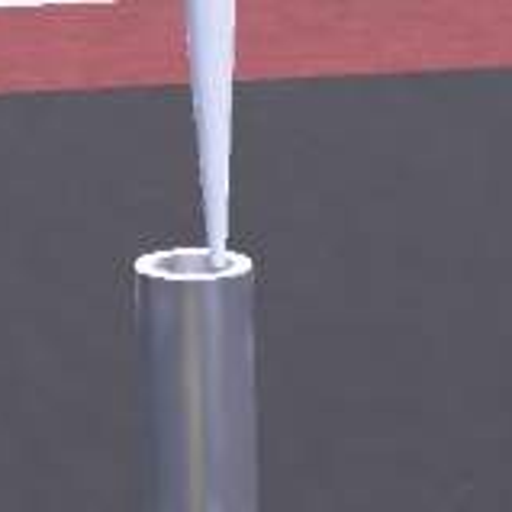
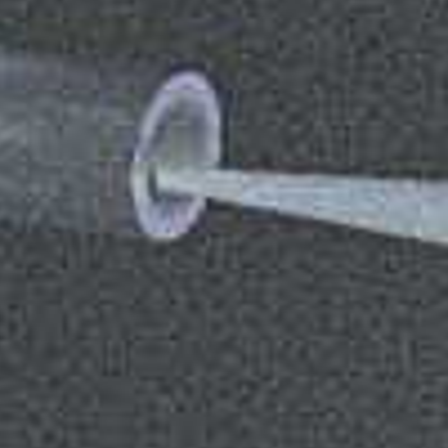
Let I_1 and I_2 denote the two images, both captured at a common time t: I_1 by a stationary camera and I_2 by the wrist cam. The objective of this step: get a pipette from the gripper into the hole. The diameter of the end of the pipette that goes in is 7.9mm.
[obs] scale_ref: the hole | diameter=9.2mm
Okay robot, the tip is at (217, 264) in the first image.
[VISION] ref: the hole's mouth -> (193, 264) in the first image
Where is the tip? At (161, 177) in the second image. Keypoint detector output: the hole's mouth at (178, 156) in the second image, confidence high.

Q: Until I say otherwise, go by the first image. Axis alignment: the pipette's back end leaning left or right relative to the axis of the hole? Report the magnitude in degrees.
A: 0 degrees
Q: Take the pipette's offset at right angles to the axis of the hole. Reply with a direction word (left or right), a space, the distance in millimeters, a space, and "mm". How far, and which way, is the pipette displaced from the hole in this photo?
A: right 2.6 mm
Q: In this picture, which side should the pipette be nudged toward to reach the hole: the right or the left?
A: It should be nudged toward the left.
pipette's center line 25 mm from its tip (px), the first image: (210, 29)
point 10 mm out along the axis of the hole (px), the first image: (190, 171)
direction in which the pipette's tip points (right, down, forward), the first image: [-0.01, 0.89, 0.46]
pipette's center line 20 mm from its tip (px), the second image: (428, 210)
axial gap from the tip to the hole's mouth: 0.2 mm
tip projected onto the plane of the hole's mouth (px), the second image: (159, 177)
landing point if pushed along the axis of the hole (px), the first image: (217, 266)
